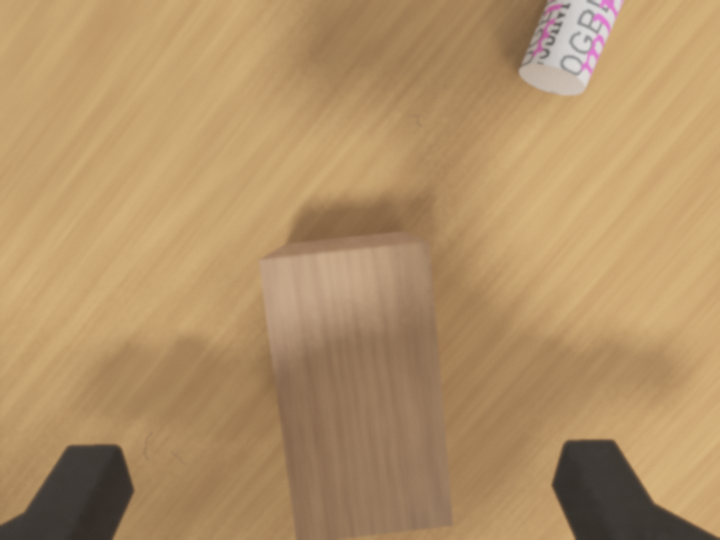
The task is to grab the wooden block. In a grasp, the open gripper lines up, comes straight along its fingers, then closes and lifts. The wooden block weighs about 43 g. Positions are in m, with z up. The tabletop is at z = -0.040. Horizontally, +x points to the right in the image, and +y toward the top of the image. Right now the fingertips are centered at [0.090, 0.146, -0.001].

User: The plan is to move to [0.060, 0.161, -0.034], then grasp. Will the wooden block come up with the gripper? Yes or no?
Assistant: No

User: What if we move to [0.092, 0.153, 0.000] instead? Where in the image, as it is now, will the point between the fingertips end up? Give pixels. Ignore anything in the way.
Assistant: [354, 438]

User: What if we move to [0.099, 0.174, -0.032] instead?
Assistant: [380, 299]
